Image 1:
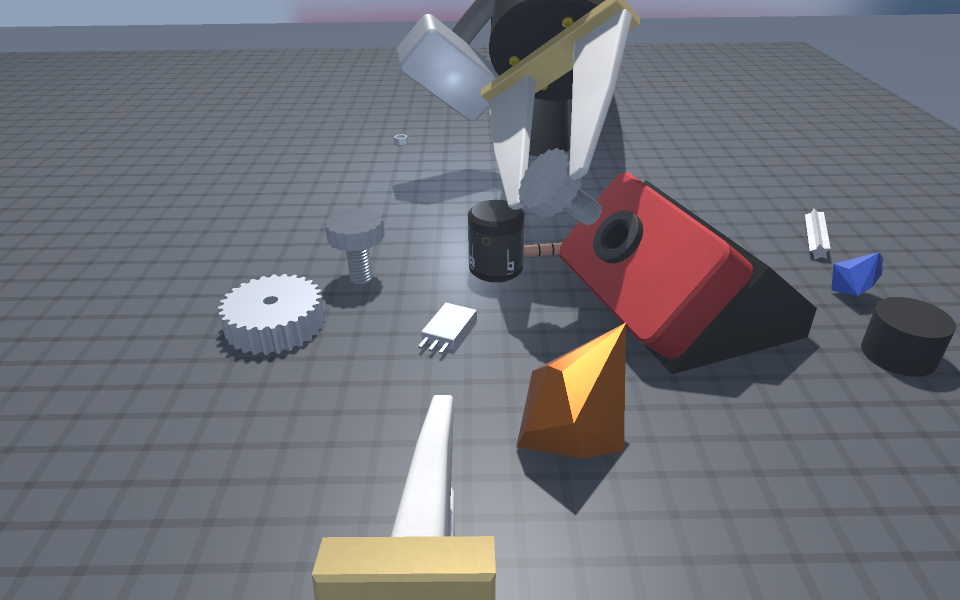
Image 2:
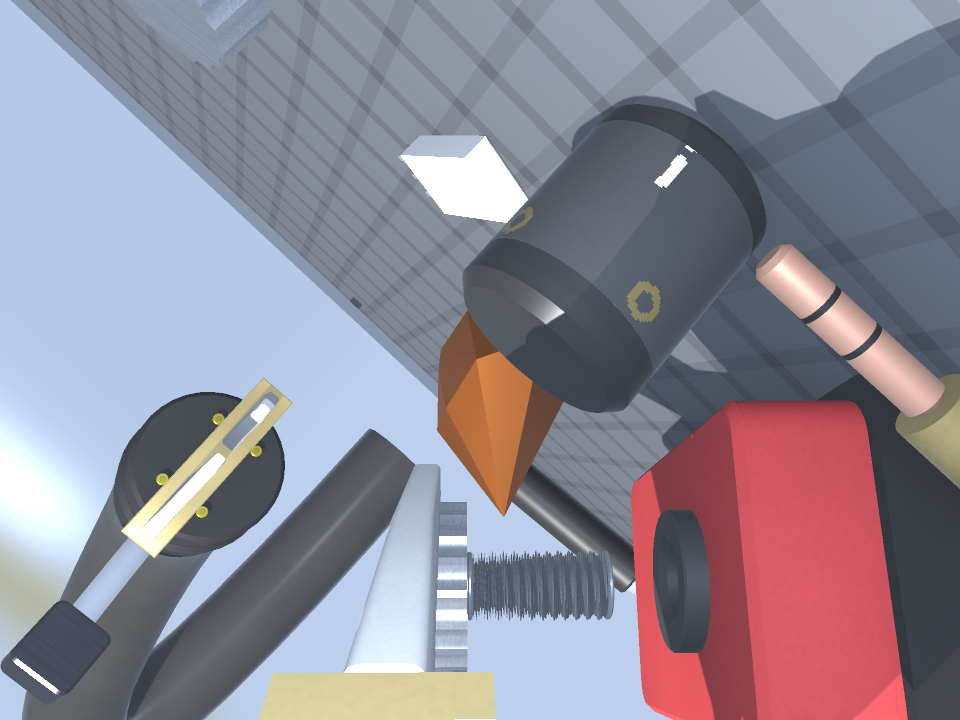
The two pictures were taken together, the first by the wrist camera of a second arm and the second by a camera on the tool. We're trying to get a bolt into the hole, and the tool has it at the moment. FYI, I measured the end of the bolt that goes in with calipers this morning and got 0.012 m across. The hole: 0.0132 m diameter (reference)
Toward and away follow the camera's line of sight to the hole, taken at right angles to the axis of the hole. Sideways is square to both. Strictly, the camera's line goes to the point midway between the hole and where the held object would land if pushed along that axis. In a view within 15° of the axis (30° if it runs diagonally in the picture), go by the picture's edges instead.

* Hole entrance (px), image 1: (614, 234)
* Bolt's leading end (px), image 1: (592, 214)
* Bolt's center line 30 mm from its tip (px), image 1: (549, 182)
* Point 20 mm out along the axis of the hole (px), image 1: (587, 214)
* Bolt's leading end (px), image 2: (608, 584)
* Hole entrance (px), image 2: (667, 579)
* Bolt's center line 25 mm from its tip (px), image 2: (464, 585)
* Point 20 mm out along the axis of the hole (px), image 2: (557, 580)
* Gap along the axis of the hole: 11.9 mm
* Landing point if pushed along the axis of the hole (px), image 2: (677, 584)
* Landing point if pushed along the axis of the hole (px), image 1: (608, 225)
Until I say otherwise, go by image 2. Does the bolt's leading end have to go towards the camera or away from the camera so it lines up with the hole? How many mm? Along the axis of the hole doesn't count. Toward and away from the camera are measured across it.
Away, 7.4 mm
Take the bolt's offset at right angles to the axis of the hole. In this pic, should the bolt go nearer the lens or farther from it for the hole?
Farther
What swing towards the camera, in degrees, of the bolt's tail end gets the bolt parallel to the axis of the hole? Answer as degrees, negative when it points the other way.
0
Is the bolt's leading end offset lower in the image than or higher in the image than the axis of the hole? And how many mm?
Lower, 0.8 mm
